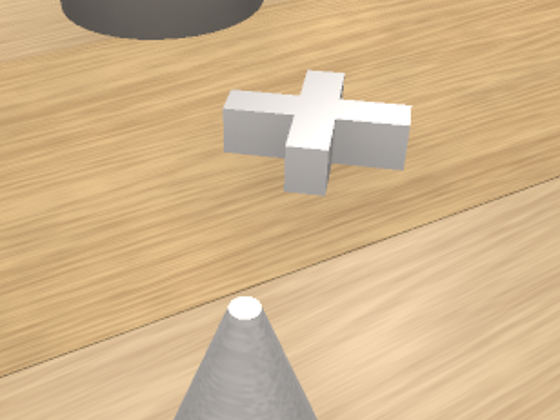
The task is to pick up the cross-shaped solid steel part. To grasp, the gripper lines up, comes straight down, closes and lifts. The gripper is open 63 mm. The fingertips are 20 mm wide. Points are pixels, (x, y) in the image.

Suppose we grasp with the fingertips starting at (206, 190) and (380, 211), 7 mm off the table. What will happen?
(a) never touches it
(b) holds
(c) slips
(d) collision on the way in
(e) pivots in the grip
a
